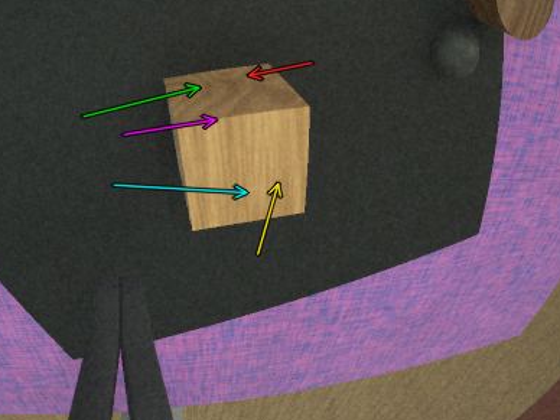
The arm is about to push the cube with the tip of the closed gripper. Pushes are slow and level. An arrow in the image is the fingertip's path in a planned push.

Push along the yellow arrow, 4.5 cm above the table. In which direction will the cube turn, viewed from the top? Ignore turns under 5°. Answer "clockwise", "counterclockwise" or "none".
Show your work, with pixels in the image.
The push goes from (257, 254) to (278, 183).
In the image, it goes mostly up.
The center of mass is at (233, 141). Projected to the push's height, it's at (240, 156).
The push's line passes right of the center of mass.
Pushing up, right of the center of mass, turns it counterclockwise.
Answer: counterclockwise
